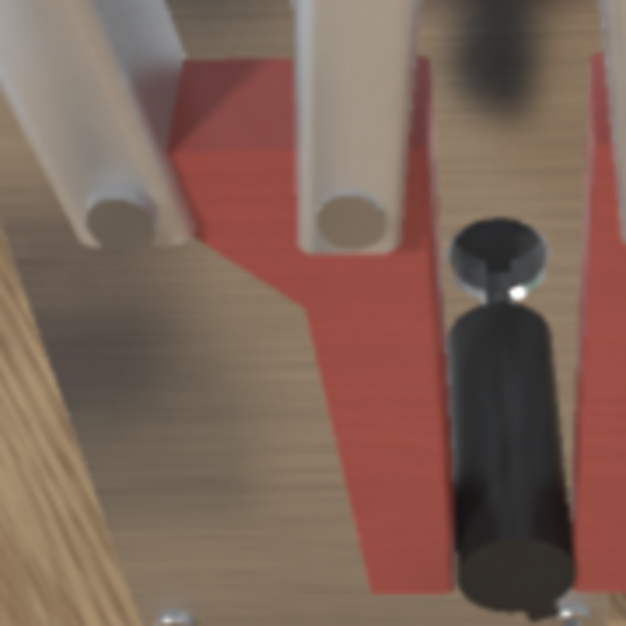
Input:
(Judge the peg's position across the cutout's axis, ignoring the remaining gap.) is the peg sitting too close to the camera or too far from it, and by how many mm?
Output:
too close to the camera, 8.4 mm
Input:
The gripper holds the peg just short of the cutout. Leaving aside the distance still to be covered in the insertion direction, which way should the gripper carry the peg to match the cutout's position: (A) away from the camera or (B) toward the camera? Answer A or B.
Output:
A
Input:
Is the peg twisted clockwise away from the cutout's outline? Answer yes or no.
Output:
No
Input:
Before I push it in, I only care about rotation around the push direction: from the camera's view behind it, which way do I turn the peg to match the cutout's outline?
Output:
Clockwise
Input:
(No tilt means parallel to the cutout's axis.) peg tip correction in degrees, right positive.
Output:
2.2
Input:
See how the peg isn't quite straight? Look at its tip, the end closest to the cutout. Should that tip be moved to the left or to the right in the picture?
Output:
Right
